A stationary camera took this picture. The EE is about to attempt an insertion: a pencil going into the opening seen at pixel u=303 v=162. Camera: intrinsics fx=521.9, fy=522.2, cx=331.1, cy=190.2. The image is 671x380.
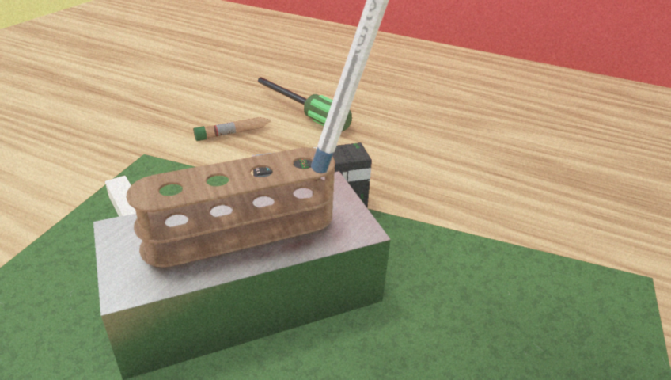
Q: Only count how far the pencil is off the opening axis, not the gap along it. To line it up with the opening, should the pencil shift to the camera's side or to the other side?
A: the other side

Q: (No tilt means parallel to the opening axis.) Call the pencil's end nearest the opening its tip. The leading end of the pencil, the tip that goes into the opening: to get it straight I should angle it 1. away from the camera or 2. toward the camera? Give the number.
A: 1

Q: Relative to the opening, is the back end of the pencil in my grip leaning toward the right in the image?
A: Yes

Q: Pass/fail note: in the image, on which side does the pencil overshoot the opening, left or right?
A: Right

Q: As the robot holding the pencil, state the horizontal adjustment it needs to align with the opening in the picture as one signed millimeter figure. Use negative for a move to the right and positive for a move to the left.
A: +7 mm
